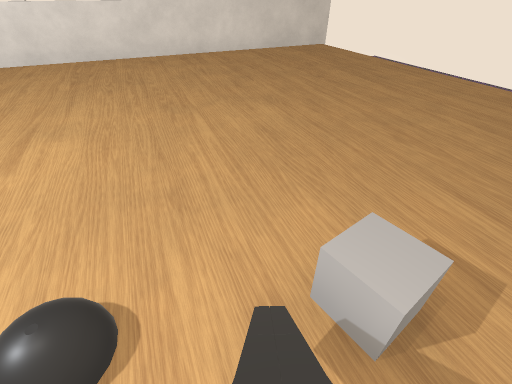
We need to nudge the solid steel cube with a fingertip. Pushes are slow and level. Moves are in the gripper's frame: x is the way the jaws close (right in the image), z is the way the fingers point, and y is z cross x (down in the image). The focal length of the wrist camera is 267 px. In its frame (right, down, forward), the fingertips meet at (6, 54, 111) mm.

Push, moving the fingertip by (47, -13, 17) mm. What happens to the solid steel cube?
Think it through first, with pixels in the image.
The push goes from (269, 322) to (363, 277).
In the image, it goes mostly right.
The center of mass is at (373, 280). Projected to the push's height, it's at (378, 270).
The push's line passes through the center of mass.
Pushing right, through the center of mass, slides it with almost no turn.
Answer: It slides along with almost no turn.

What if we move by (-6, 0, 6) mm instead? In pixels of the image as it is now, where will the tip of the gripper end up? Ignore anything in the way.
(254, 315)

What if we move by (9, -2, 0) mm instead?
(291, 317)

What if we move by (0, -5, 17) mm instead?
(267, 294)

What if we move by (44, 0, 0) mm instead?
(375, 320)

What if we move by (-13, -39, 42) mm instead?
(240, 217)

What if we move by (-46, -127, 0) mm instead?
(154, 14)
